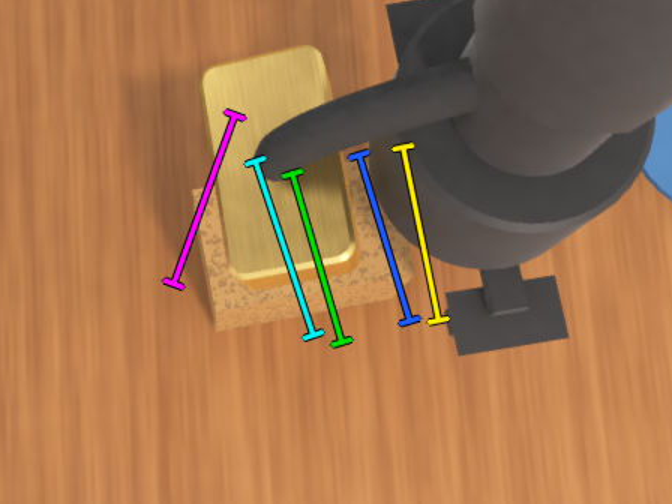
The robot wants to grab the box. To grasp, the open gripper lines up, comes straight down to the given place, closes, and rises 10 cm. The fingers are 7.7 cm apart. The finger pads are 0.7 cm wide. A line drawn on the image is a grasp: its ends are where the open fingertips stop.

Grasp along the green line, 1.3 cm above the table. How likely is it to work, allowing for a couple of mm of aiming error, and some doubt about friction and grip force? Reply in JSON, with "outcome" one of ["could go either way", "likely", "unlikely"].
{"outcome": "likely"}
